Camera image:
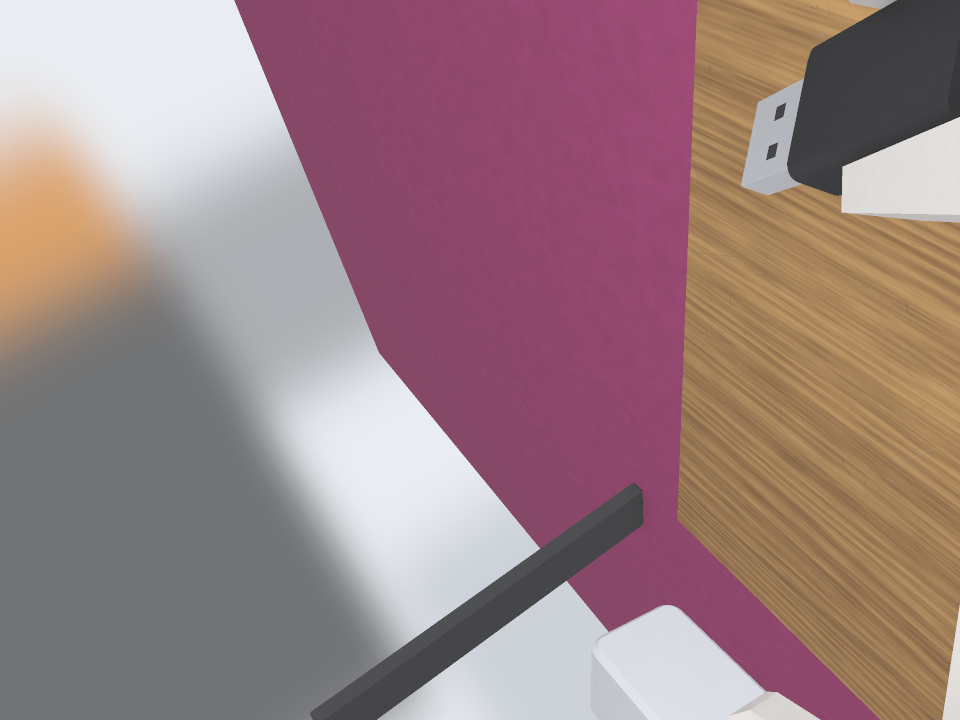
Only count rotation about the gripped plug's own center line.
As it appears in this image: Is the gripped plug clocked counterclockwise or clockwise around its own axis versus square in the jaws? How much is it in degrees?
clockwise, 12°
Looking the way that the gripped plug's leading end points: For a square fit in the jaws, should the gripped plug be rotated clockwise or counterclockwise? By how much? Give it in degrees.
counterclockwise, 12°
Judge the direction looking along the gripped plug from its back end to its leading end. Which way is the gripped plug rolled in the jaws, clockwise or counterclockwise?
clockwise
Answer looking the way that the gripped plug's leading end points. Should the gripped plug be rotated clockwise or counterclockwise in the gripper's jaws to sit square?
counterclockwise
